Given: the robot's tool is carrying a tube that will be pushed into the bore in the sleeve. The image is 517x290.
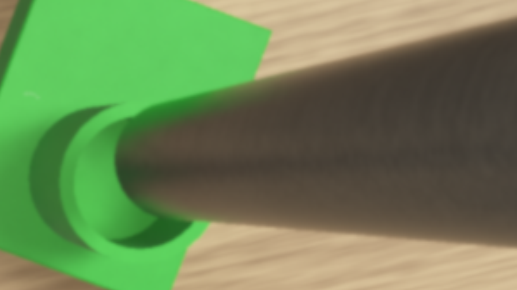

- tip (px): (173, 160)
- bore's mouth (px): (141, 182)
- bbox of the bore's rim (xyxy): [74, 115, 207, 249]
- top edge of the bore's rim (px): (148, 116)
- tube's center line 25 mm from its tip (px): (233, 155)
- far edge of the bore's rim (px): (207, 188)
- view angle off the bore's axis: 19°
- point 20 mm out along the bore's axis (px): (179, 187)
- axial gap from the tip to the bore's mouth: 16.5 mm
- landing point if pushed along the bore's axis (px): (141, 158)
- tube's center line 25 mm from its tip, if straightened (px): (234, 163)
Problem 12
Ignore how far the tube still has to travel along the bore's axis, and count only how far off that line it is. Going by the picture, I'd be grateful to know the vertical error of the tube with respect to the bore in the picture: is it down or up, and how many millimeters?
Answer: Up, 4.6 mm
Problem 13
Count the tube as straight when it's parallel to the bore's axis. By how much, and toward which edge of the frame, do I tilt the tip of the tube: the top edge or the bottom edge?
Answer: 3° toward the top edge
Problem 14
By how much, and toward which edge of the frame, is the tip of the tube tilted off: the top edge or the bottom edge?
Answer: 3° toward the bottom edge
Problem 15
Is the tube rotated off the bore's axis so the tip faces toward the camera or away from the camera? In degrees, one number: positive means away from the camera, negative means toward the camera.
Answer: 0
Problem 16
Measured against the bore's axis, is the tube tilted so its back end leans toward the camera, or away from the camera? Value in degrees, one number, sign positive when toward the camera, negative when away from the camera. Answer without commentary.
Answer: 0
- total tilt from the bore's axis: 3°
